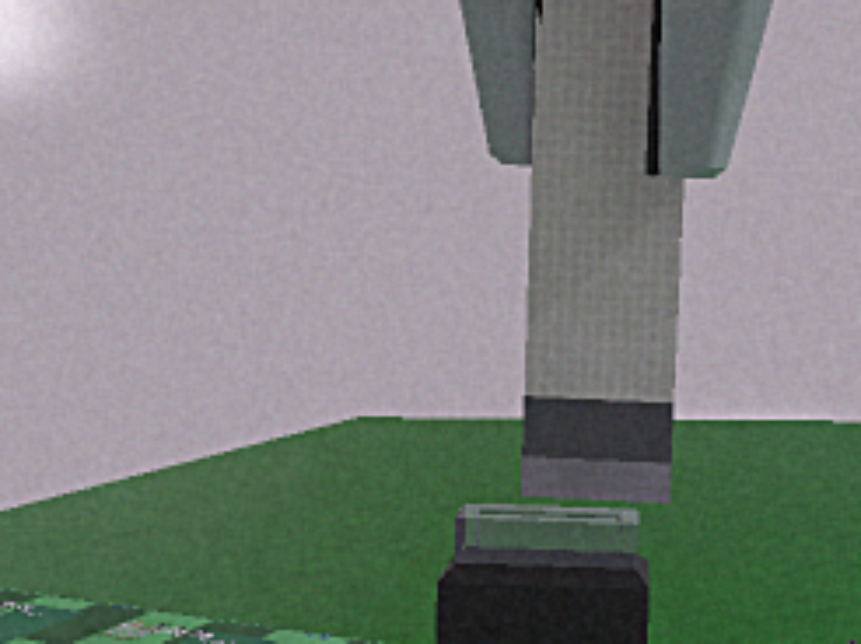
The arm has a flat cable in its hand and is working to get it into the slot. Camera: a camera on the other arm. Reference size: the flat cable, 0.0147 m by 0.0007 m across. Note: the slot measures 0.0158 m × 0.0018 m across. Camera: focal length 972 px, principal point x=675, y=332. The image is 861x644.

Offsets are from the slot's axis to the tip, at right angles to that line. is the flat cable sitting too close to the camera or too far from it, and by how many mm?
too close to the camera, 12 mm

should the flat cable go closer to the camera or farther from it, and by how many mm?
farther from the camera, 12 mm

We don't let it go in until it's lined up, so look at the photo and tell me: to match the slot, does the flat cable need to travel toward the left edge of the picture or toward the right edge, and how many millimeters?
Toward the left edge, 5 mm

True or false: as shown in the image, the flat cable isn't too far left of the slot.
True
